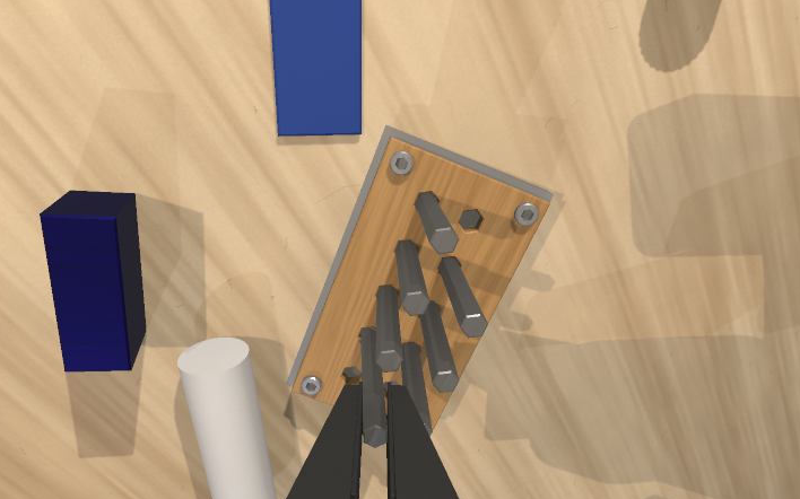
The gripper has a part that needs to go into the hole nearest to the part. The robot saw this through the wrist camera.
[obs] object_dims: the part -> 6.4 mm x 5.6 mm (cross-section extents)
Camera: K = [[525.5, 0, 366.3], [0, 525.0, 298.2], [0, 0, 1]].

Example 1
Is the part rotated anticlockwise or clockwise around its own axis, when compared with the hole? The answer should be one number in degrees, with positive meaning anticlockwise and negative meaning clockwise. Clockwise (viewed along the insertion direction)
21
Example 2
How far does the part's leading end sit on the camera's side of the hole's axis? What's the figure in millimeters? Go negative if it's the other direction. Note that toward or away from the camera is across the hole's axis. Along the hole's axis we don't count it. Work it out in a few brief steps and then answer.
Tip at (369, 336), hole at (368, 336)
Gap along the axis ≈ 1.5 mm
Pushed straight in, it lands at (369, 334)
Its miss has a component of 2.7 px nearer to the camera
Scale that way ≈ 2.81 px/mm
Offset = 2.7 / 2.81 = 1.0 mm
Answer: 1.0
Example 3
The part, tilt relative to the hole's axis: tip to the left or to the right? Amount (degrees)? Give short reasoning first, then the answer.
Tip at (369, 336)
50 mm back along its center line: (374, 428)
If it were straight, that would be at (365, 425)
The difference has a component of 9.3 px to the right
At about 4.3 px/mm, that's 9.3 / 4.3 = 2.2 mm
Its back end leans asin(2.2 / 50) = 3° that way, so its tip points to the left
Answer: left, 3°
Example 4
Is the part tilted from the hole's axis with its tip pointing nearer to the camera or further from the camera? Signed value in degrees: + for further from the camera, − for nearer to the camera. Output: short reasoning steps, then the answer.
If it were straight, the part would be seen about 24° from end-on
It's seen about 25° from end-on
Its back end leans 25 - 24 = 1° further from the camera, so its tip points nearer to the camera
Answer: -1
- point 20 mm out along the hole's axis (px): (367, 365)
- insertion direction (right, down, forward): [0.02, -0.35, 0.94]
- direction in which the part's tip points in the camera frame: [-0.02, -0.36, 0.93]
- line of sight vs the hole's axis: 24°
